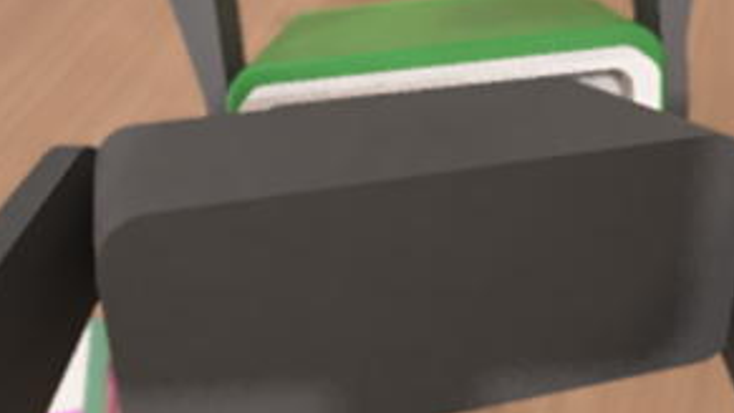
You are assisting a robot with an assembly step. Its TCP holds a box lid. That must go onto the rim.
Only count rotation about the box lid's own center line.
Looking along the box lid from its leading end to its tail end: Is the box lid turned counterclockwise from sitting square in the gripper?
no

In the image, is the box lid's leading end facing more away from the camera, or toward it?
away
